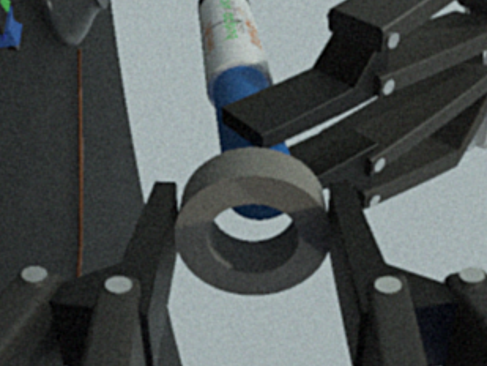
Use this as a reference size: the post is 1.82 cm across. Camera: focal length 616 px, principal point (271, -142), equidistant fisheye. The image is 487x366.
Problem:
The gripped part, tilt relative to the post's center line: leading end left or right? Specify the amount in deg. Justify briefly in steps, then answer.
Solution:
Leading end at (252, 208)
10 mm back along its center line: (253, 230)
If it were straight, that would be at (258, 234)
The difference has a component of 4.2 px left
At about 4.35 px/mm, that's 4.2 / 4.35 = 1.0 mm
Its back end leans asin(1.0 / 10) = 6° that way, so its leading end points right
So: Right, 6 degrees
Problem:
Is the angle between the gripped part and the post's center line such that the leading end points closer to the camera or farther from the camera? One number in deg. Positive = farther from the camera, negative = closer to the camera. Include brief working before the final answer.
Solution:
Leading end at (252, 208)
10 mm back along its center line: (253, 230)
If it were straight, that would be at (258, 234)
The difference has a component of 4.6 px closer to the camera
At about 2.99 px/mm, that's 4.6 / 2.99 = 1.5 mm
Its back end leans asin(1.5 / 10) = 9° that way, so its leading end points farther from the camera
So: 9
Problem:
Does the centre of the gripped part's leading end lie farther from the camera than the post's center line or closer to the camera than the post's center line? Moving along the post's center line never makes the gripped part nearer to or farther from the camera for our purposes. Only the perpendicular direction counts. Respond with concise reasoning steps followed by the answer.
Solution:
Leading end at (252, 208), post at (263, 194)
Gap along the axis ≈ 3.2 mm
Pushed straight on, it lands at (251, 200)
Its miss has a component of 3.4 px farther from the camera
Scale that way ≈ 2.94 px/mm
Offset = 3.4 / 2.94 = 1.2 mm
So: Farther
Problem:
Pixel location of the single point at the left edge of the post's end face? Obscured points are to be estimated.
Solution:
(227, 200)
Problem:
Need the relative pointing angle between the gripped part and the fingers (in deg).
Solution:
0 degrees
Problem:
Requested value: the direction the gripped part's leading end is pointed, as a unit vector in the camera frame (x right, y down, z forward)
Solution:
[-0.03, 0.00, 1.00]
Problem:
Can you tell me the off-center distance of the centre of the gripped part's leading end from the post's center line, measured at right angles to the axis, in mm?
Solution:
3.4 mm
